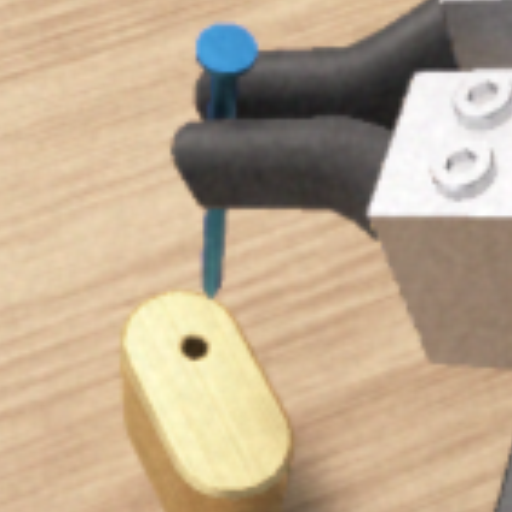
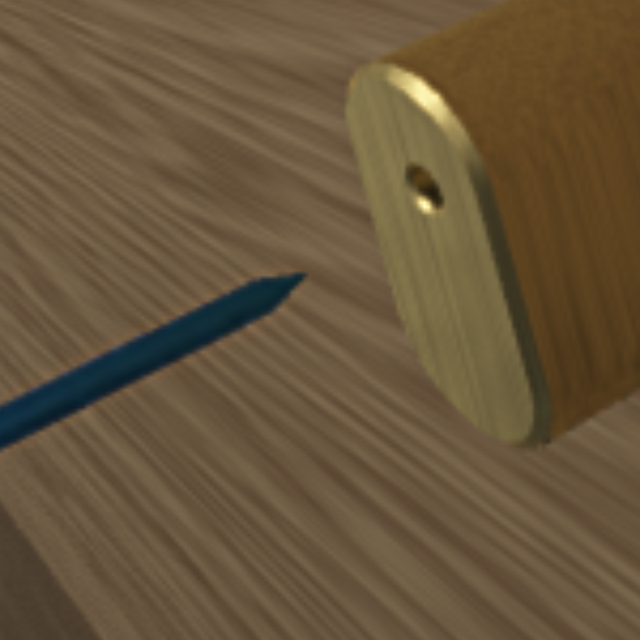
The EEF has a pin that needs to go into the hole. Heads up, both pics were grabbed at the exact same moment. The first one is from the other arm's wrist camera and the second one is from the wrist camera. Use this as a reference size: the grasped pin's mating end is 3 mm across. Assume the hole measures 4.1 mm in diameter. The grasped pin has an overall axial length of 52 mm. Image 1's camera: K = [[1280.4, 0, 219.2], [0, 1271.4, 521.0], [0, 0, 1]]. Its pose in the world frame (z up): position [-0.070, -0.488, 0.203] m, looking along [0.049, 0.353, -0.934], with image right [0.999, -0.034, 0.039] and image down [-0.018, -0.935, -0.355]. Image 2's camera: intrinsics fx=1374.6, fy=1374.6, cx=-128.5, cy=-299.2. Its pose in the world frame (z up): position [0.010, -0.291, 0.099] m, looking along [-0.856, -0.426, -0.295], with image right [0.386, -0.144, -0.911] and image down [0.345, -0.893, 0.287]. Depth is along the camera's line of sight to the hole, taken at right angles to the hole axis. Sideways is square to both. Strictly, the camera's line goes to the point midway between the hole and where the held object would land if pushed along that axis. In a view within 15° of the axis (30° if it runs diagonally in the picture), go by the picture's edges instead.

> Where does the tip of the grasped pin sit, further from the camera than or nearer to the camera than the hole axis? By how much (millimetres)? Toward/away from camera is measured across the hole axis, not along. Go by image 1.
0 mm
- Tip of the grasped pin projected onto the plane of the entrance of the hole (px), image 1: [207, 349]
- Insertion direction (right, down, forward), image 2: [0.91, -0.29, 0.29]
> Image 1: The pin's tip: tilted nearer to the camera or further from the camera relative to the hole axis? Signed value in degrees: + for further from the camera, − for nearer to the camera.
0
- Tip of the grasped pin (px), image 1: [210, 299]
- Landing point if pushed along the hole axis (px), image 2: [439, 207]
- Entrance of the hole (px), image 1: [194, 346]
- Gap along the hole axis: 15 mm
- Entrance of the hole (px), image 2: [424, 189]
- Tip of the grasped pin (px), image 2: [304, 275]
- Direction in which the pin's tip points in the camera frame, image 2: [0.91, -0.29, 0.29]
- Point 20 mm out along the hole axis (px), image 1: [197, 278]
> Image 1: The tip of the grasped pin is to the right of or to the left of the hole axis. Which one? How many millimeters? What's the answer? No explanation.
Right, 2 mm
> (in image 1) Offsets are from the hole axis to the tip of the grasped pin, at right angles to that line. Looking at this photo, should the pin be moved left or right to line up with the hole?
It should be moved left.
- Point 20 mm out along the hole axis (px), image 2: [243, 278]
